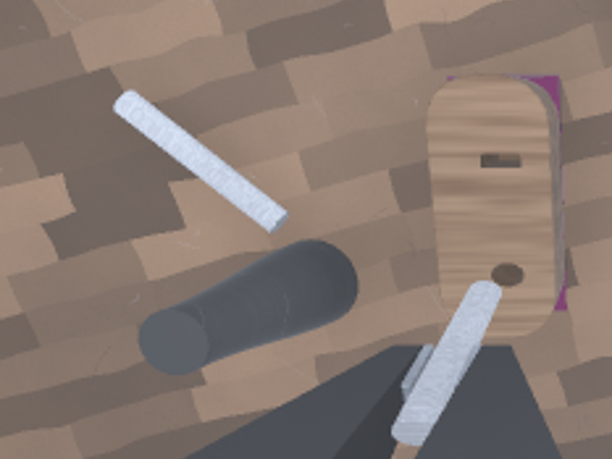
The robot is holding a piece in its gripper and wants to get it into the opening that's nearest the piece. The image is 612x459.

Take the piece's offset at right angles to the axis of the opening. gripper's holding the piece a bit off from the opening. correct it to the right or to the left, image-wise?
to the right

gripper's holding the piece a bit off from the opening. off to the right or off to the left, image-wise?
to the left

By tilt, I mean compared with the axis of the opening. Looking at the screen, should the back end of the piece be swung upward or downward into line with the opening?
upward

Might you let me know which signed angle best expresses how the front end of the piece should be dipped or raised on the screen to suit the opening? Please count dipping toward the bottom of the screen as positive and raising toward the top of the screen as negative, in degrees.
+10.6°

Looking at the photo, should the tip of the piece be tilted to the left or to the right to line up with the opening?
To the left.

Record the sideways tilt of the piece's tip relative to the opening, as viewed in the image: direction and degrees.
Right, 1.6°

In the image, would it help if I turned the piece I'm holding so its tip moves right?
No
